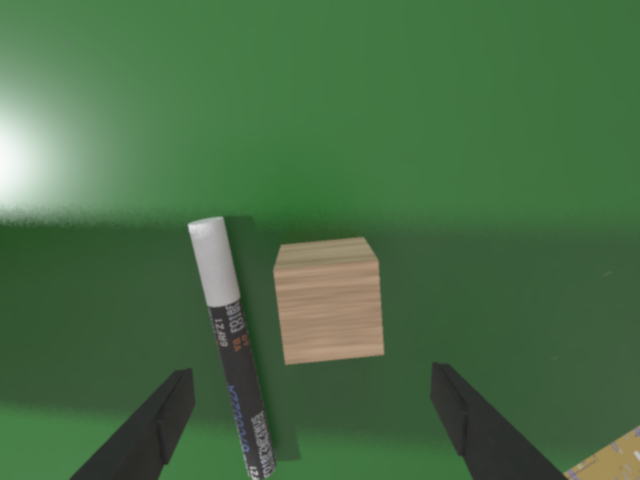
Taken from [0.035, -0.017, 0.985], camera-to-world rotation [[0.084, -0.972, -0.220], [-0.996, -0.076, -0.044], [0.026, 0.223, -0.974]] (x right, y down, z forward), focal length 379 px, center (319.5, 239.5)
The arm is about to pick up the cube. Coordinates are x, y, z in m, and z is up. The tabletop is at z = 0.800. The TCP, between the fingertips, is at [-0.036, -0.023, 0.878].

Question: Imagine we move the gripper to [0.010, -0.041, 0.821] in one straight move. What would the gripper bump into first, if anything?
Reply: Nothing

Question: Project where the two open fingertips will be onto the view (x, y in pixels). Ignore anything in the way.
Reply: [275, 216] and [445, 214]

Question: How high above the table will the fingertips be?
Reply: 0.021 m
